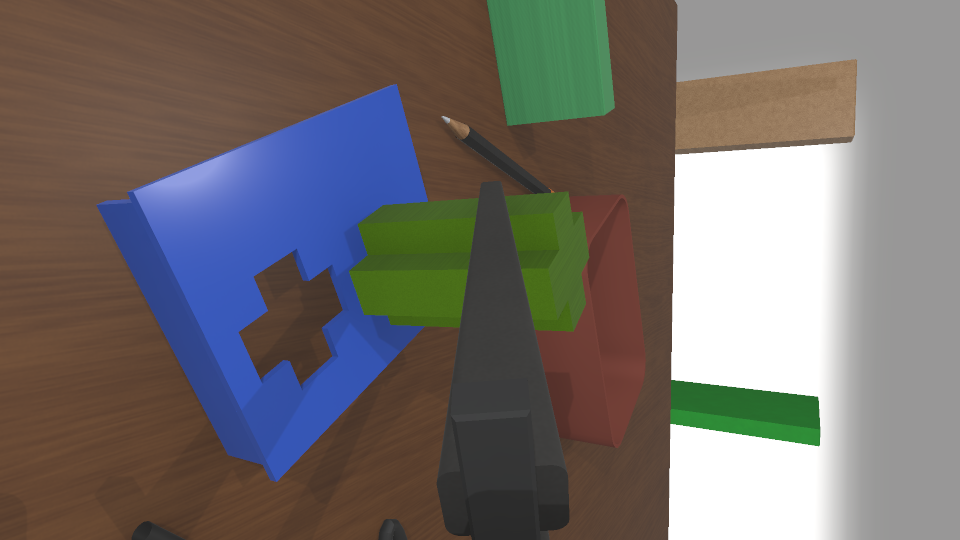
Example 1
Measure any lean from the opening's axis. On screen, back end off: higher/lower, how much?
Higher, 2.4°
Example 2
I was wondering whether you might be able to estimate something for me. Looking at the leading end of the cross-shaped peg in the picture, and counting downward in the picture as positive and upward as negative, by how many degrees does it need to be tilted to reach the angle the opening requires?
-2.4°
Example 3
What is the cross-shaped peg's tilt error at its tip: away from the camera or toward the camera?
The tip is off by 3.7° toward the camera.
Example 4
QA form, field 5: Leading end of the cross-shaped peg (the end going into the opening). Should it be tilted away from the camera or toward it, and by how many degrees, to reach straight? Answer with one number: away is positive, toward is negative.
3.7°
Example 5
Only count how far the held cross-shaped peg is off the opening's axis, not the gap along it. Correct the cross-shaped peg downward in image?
Yes
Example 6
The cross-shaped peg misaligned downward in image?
No
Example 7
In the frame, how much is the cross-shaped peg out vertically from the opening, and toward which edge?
20 mm, toward the top edge
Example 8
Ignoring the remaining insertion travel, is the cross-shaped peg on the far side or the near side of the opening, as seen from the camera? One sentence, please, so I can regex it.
It is on the far side.
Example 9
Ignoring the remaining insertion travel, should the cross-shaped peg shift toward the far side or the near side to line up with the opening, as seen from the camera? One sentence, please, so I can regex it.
It should shift toward the near side.
